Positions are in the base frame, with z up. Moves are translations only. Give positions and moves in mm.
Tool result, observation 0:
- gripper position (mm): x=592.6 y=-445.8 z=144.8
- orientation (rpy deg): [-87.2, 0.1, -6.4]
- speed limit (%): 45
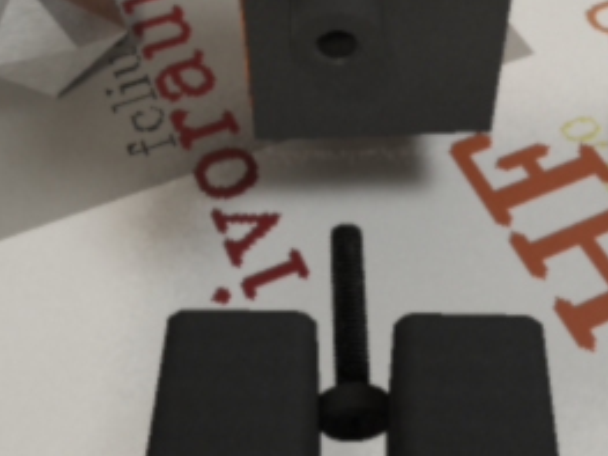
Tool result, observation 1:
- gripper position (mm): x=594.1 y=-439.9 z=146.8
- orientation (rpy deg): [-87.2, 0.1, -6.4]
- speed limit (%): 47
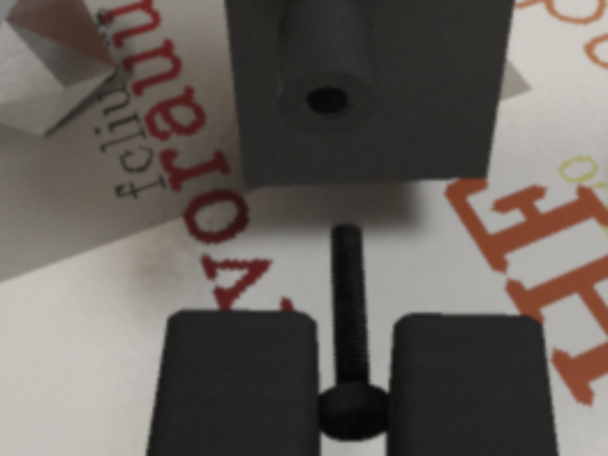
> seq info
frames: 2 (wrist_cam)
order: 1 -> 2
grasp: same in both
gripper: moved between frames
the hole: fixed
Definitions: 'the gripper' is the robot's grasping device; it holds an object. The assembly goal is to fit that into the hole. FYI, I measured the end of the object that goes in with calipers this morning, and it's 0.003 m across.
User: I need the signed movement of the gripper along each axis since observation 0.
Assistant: x=1.5 y=5.9 z=2.0
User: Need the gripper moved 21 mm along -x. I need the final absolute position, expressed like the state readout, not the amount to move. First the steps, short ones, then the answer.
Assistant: Now at x=594.1 y=-439.9 z=146.8
Move by x=-21.0 y=0.0 z=0.0
x: 594.1 - 21.0 = 573.1
y: -439.9 + 0.0 = -439.9
z: 146.8 + 0.0 = 146.8
Final answer: x=573.1 y=-439.9 z=146.8
